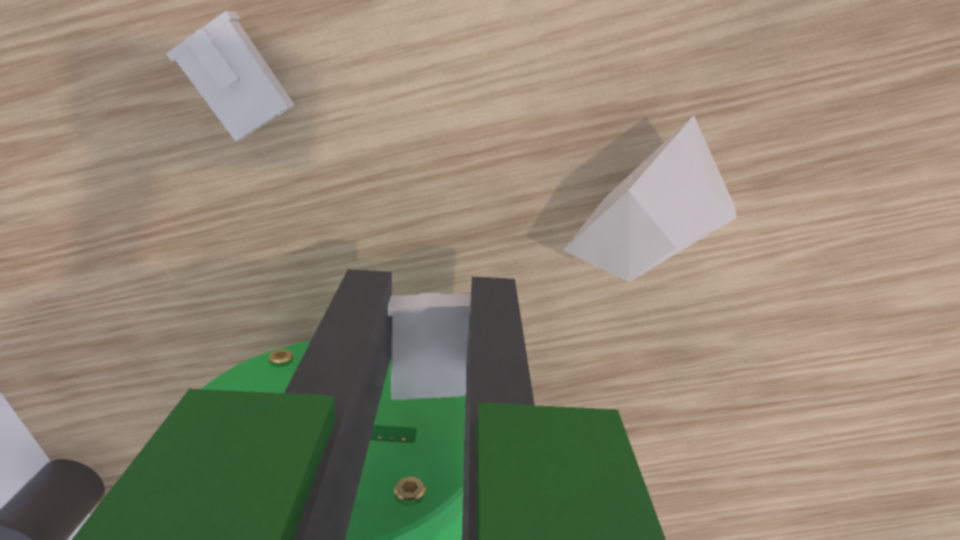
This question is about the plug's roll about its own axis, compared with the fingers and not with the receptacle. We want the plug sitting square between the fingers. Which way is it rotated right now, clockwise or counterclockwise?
Right now it's rotated counterclockwise, by 10°.

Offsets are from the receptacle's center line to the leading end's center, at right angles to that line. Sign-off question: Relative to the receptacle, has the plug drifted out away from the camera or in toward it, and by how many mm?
Out away from the camera, 2.6 mm

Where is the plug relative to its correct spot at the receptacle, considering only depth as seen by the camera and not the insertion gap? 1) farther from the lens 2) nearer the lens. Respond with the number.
1

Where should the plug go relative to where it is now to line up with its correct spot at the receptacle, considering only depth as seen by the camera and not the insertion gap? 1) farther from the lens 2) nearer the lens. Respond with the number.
2

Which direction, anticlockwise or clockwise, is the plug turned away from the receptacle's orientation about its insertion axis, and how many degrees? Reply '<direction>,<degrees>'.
anticlockwise,11

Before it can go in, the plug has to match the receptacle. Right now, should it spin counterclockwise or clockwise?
clockwise

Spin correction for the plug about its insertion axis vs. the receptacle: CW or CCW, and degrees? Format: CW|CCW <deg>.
CW 11

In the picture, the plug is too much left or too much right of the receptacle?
Too much right

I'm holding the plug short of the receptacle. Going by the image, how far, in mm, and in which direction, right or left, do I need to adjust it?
11.8 mm, left

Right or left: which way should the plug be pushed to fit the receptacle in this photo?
It should be pushed to the left.
